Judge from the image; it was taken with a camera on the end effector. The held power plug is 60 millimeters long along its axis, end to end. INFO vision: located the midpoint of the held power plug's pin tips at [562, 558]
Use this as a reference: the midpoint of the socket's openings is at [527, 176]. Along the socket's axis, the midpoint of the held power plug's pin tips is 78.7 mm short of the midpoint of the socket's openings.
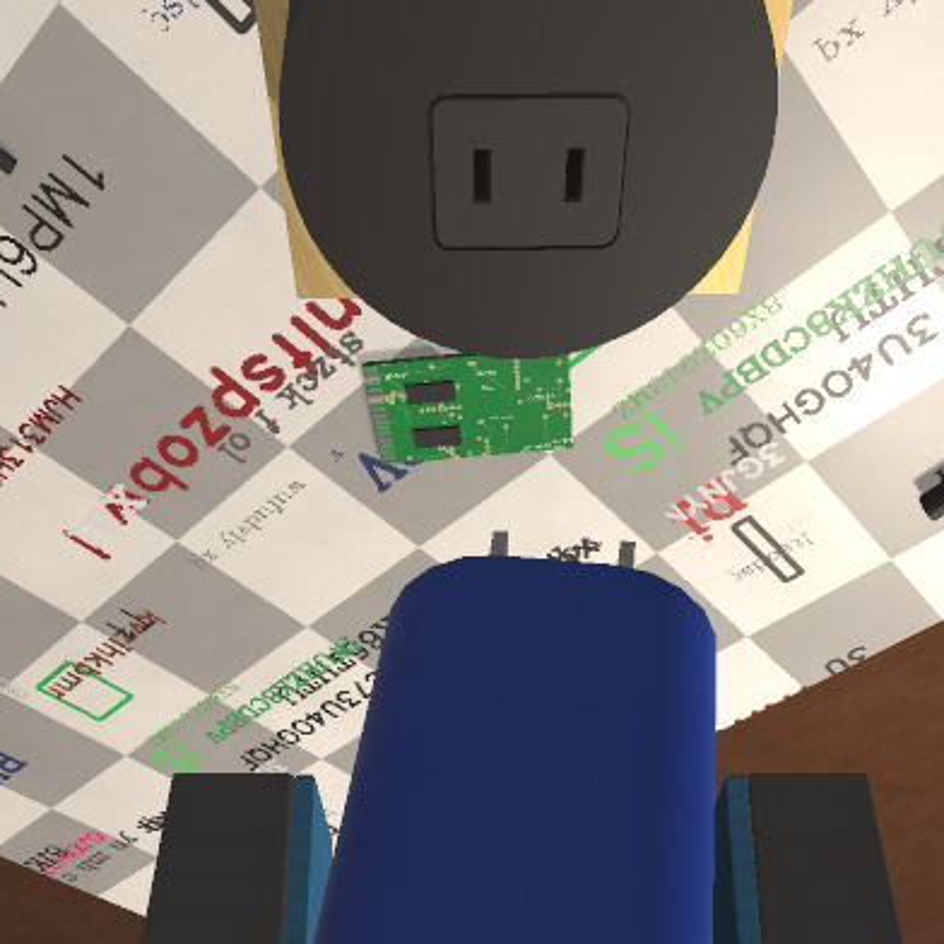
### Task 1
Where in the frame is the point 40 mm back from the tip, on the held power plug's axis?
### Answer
[524, 872]

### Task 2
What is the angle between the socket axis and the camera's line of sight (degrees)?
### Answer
31°

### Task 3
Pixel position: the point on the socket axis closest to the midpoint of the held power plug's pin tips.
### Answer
[549, 607]

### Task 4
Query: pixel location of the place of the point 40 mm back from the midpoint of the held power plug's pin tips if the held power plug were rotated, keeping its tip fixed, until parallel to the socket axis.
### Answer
[583, 899]

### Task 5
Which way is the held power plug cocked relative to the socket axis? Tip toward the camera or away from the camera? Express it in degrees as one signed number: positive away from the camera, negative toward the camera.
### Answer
6

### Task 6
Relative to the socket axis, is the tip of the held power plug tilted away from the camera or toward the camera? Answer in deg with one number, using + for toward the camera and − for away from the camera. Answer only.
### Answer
-6

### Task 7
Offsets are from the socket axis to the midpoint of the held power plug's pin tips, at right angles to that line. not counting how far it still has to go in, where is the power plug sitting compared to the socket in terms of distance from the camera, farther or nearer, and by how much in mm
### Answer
nearer, 6.9 mm

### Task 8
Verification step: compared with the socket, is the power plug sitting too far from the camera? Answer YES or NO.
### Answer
NO

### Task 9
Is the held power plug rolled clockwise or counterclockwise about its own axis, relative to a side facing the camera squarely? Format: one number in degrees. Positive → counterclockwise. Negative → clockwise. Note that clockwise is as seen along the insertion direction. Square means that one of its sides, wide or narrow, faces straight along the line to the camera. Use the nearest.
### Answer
2

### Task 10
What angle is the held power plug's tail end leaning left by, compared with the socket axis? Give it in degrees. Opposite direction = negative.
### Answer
7

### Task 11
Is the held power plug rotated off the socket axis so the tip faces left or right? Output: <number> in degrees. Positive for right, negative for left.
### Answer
7
